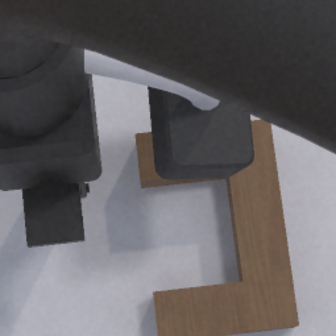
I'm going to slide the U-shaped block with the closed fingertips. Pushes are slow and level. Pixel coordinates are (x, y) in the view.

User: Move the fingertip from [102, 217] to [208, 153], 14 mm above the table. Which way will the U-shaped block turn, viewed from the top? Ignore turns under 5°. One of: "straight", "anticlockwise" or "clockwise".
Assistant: clockwise

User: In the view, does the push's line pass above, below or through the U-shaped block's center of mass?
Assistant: Above it

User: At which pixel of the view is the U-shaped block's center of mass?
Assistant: [227, 229]
